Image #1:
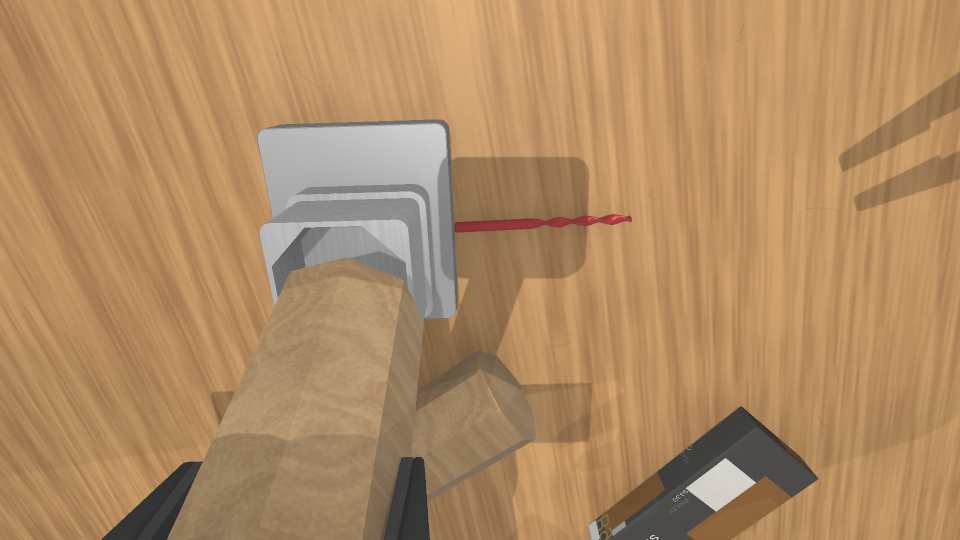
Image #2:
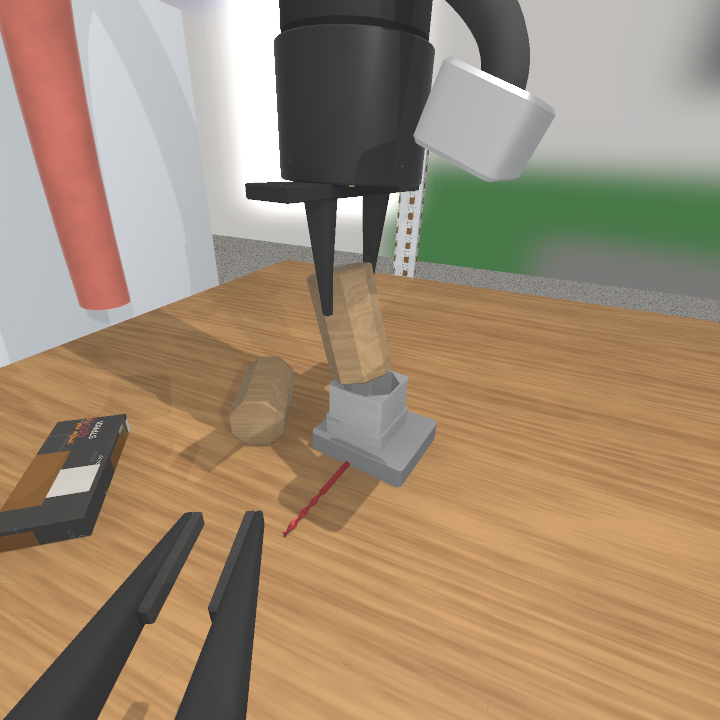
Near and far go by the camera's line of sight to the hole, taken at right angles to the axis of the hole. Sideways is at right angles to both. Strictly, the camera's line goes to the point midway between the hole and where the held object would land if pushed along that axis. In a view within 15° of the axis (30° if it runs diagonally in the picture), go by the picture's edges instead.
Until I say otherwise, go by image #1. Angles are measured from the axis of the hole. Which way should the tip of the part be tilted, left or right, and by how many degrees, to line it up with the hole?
Right, 10 degrees
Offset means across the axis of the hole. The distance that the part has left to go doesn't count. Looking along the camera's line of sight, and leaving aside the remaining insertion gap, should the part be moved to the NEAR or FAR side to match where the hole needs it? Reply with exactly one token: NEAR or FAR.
NEAR
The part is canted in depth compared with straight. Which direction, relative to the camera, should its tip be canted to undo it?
Away from the camera
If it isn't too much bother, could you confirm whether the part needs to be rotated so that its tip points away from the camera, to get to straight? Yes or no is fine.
Yes
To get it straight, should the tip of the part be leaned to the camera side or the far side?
Lean it 13° to the far side.
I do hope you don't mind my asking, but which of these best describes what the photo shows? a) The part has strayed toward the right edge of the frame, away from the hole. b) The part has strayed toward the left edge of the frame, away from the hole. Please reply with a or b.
a
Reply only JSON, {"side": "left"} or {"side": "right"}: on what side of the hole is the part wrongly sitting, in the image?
{"side": "right"}
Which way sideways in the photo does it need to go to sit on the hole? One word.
left
